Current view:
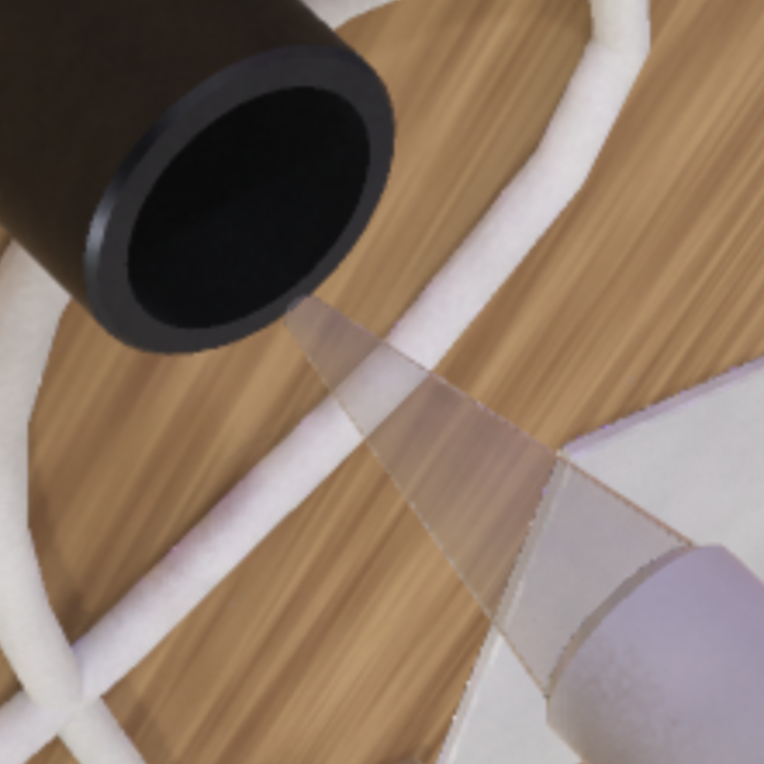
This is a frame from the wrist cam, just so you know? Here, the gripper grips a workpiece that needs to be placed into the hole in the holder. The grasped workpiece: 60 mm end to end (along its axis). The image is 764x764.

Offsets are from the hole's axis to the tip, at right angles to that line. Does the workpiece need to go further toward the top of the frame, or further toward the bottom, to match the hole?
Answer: Further toward the top
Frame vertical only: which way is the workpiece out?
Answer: Toward the bottom
